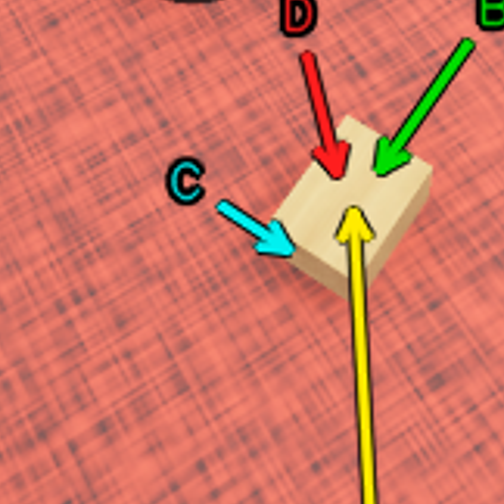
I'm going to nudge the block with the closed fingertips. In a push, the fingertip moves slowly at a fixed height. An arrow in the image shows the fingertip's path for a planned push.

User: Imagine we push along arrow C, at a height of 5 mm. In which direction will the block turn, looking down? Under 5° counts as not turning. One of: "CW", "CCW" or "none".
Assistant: CCW

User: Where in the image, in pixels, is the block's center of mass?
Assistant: [351, 210]

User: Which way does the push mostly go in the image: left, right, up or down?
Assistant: right

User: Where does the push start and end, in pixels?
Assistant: From [222, 206] to [287, 249]
